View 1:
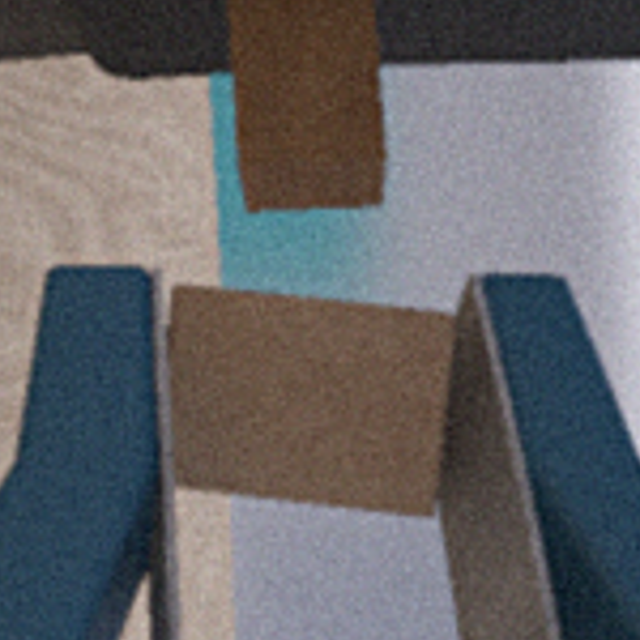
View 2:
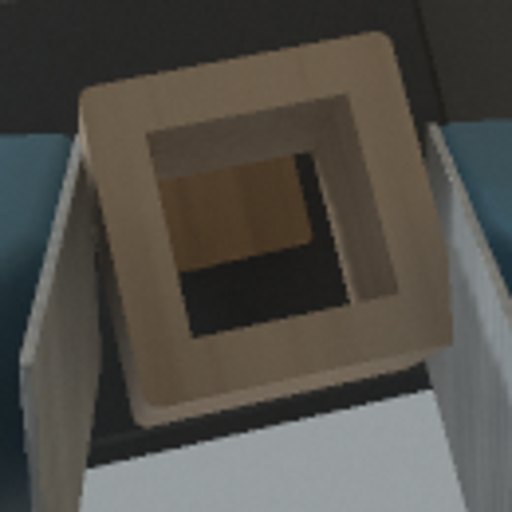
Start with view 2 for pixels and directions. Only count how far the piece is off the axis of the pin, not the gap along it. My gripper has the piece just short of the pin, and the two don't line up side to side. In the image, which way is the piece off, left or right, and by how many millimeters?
Right, 2 mm

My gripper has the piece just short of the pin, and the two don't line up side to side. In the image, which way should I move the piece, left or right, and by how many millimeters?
Left, 2 mm

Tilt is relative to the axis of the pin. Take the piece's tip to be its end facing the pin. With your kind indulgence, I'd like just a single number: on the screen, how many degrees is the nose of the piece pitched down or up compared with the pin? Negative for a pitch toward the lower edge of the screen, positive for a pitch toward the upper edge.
-10°

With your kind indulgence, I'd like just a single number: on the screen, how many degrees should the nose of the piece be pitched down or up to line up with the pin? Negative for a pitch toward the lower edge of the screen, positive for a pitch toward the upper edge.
+10°

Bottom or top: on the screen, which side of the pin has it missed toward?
bottom

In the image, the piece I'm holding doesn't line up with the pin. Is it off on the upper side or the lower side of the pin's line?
lower

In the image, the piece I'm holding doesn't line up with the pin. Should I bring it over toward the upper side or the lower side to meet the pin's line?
upper

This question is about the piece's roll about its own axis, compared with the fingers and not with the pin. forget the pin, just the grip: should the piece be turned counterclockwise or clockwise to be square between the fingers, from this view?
clockwise

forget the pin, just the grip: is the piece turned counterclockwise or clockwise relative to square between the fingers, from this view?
counterclockwise

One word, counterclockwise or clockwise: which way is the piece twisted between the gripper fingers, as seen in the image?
counterclockwise

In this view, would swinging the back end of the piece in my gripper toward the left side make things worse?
No

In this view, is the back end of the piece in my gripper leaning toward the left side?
No

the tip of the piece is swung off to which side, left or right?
left
